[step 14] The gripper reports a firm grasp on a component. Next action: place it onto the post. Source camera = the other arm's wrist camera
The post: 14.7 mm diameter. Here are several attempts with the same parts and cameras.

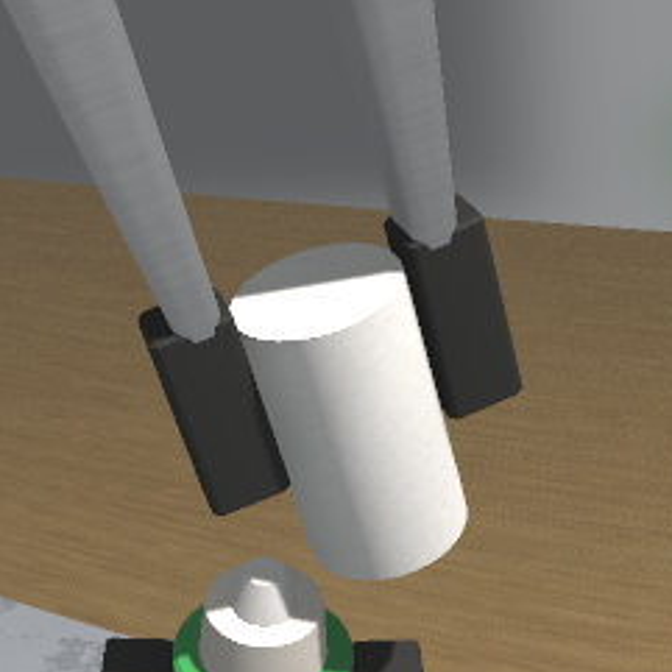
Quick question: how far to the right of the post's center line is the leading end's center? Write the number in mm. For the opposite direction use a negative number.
13
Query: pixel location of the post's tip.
[265, 570]
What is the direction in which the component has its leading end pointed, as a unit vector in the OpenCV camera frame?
[0.27, 0.89, 0.37]

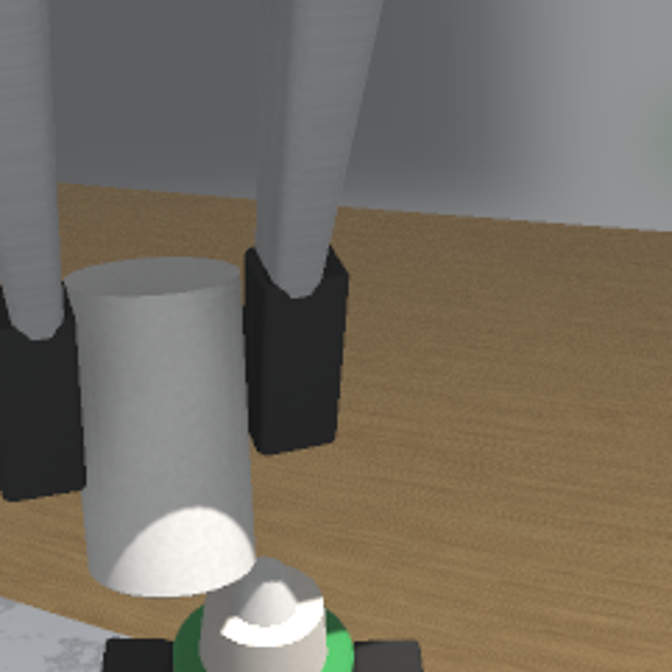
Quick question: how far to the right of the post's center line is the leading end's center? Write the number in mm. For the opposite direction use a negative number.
-10
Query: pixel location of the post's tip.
[265, 570]
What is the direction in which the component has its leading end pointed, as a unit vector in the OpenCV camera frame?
[0.05, 0.99, 0.12]

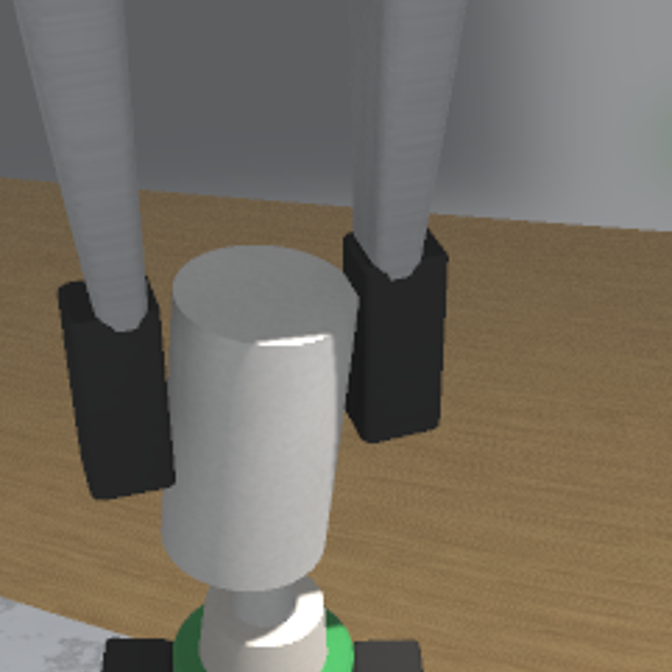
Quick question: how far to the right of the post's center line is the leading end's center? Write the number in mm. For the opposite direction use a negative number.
-2
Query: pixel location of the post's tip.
[265, 570]
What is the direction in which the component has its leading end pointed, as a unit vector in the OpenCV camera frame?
[-0.08, 0.90, 0.44]

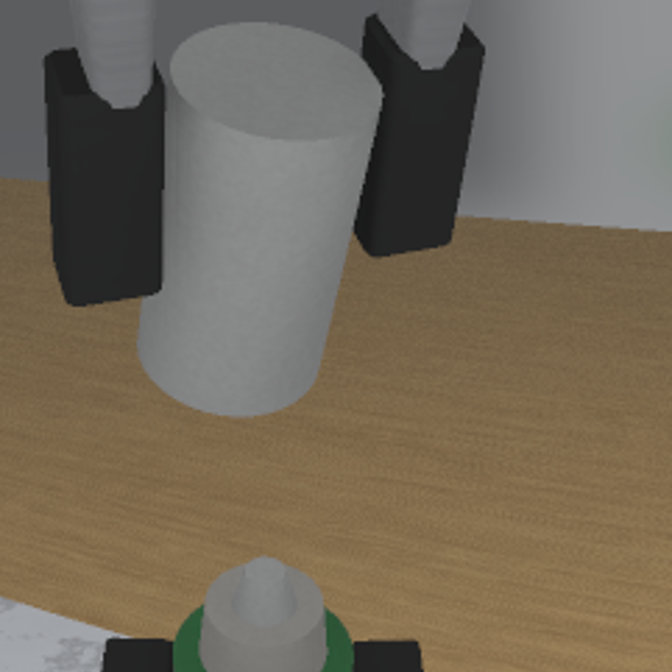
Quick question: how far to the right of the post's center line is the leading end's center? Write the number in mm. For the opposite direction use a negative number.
-4
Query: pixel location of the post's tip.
[265, 570]
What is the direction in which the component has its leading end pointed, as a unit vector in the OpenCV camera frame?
[-0.14, 0.81, 0.57]

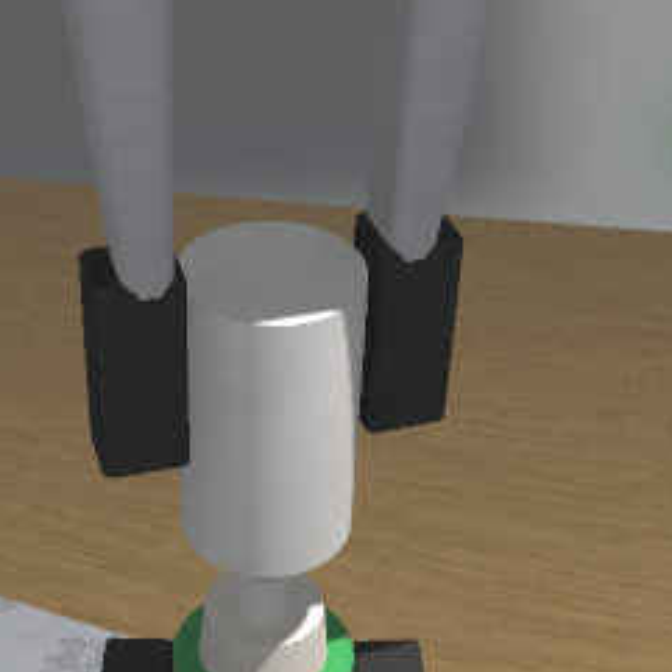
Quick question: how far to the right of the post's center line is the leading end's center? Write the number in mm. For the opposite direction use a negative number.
0
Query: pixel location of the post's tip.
[265, 570]
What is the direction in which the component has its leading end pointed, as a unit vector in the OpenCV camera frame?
[-0.02, 0.89, 0.46]

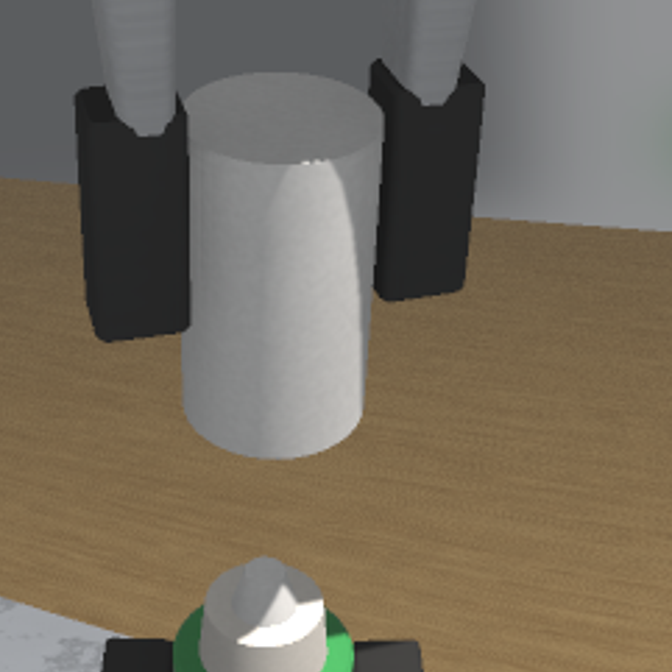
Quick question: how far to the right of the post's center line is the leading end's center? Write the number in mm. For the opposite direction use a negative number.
0
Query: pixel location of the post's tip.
[265, 570]
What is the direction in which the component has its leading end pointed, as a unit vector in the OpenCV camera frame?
[-0.02, 0.88, 0.47]

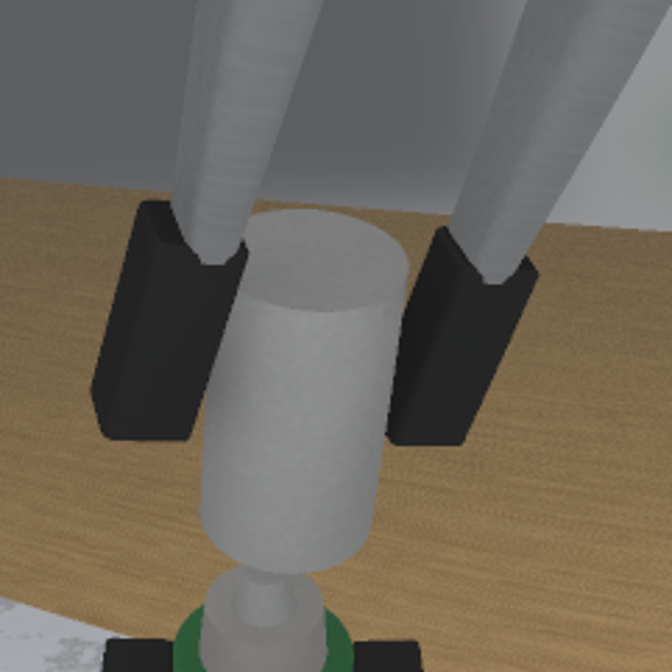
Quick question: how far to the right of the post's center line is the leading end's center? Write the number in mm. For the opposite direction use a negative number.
2
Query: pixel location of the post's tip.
[265, 570]
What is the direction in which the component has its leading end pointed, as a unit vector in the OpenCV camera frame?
[-0.06, 0.89, 0.44]

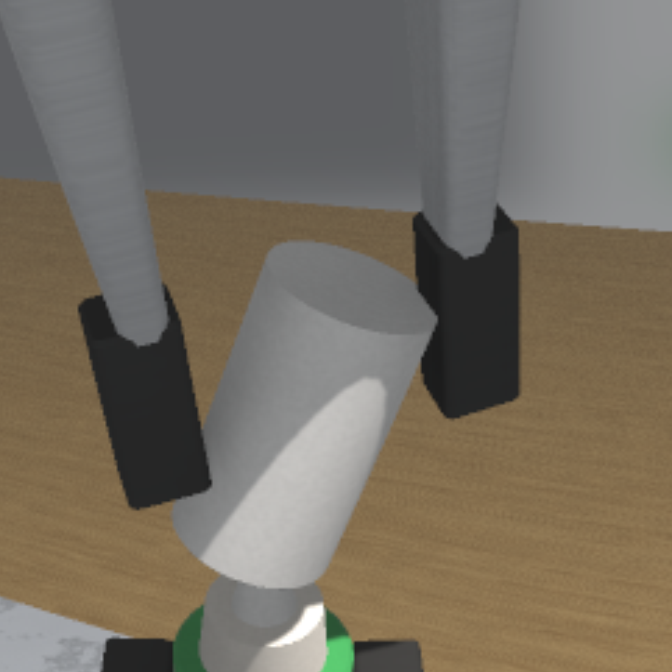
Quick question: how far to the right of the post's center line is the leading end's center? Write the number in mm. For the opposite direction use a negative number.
-2
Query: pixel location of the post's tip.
[265, 570]
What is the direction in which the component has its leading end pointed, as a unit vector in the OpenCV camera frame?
[-0.32, 0.89, 0.31]
